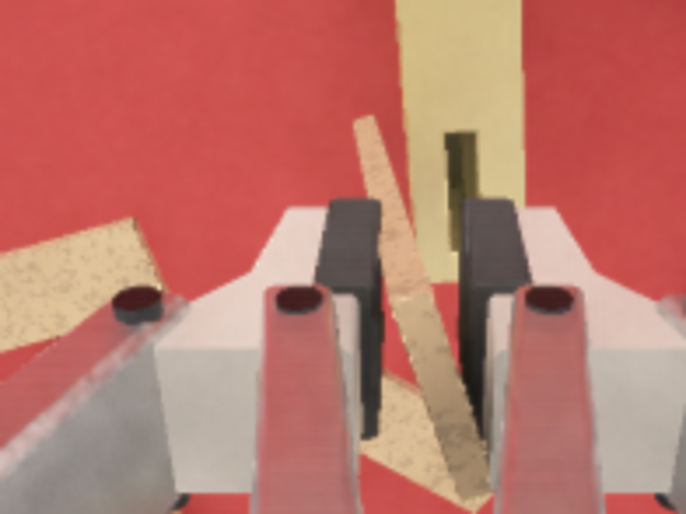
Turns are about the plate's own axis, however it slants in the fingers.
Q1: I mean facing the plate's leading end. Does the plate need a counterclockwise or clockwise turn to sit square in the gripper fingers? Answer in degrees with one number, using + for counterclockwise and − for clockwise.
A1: +17.3
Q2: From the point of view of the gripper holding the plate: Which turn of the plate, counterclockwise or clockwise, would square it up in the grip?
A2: clockwise
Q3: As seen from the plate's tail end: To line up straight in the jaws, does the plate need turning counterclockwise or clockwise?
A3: clockwise
